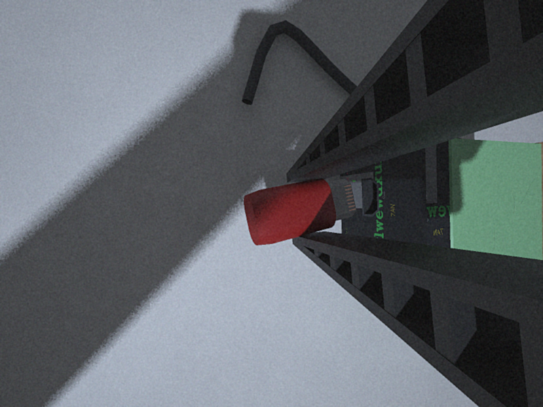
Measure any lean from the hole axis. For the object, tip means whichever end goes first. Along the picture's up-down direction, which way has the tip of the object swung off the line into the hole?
Upward
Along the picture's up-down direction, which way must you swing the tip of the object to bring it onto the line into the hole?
Downward
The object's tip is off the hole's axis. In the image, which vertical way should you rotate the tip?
Down
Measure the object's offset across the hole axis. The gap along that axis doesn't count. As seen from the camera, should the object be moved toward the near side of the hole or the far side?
far
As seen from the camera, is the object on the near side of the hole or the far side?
near
